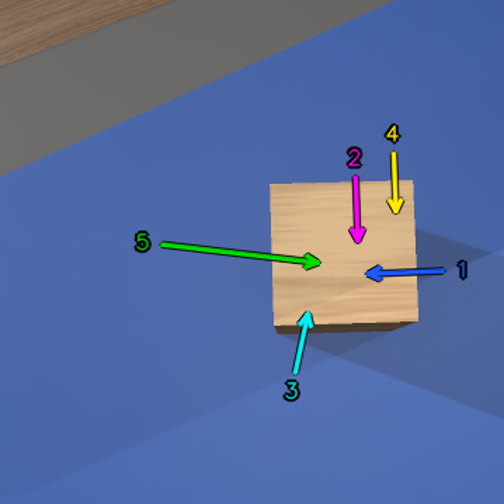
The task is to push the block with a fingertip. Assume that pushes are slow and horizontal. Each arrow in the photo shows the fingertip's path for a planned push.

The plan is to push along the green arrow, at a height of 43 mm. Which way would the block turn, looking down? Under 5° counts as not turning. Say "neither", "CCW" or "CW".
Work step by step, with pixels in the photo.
The push goes from [162, 244] to [317, 262].
In the photo, it goes mostly right.
The center of mass is at [337, 265].
The push's line passes through the center of mass.
Pushing right, through the center of mass, slides it with almost no turn.
Answer: neither
